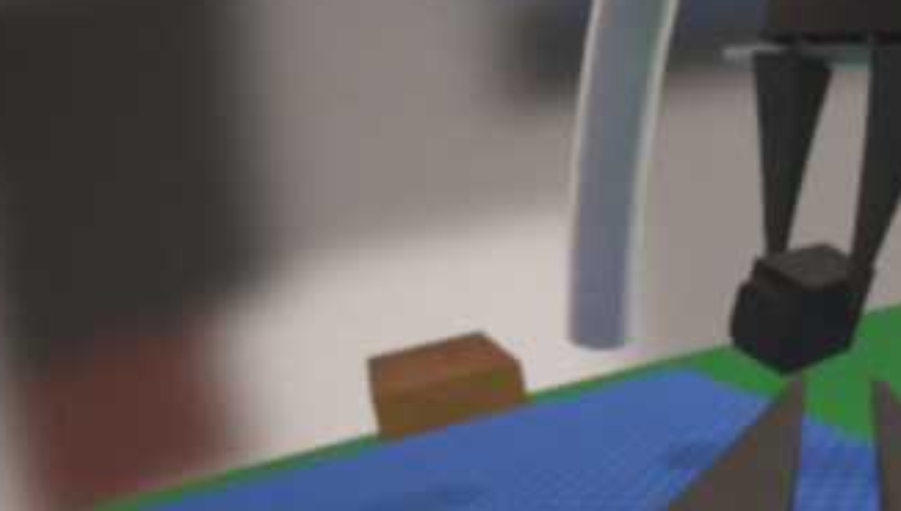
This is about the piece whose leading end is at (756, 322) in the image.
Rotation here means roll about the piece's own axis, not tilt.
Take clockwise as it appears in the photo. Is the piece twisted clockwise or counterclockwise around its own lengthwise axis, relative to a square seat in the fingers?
Clockwise
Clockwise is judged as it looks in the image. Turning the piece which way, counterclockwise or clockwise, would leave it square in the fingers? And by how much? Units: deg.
17° counterclockwise
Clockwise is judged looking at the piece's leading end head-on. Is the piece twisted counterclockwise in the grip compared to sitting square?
No
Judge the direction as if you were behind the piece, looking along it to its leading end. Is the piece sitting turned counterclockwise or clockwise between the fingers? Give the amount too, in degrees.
17° counterclockwise
